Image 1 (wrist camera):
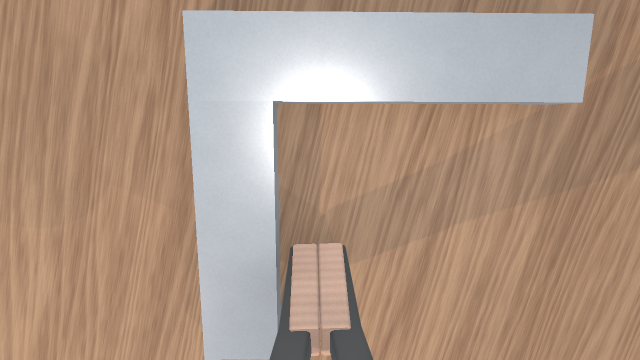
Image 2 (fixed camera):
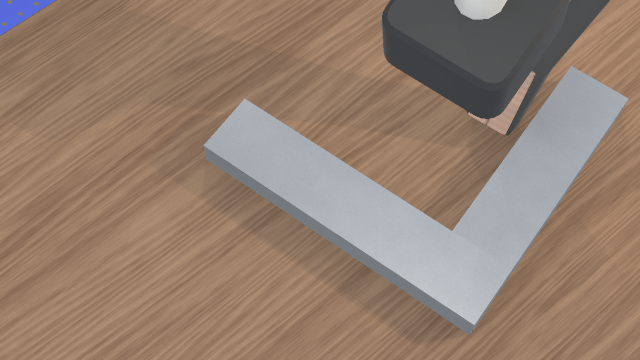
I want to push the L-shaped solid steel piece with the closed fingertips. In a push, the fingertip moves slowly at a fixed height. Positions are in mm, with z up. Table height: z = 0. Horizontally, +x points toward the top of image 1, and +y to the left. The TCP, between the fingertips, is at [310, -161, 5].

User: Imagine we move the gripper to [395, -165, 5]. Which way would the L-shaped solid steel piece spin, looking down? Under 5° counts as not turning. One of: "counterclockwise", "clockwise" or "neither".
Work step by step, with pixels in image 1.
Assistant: The push goes from [318, 258] to [330, 7].
In image 1, it goes mostly up.
The center of mass is at [321, 137].
The push's line passes through the center of mass.
Pushing up, through the center of mass, slides it with almost no turn.
Answer: neither

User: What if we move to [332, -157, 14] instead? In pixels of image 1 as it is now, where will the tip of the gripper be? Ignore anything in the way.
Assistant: [305, 206]

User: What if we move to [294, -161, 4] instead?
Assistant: [318, 299]
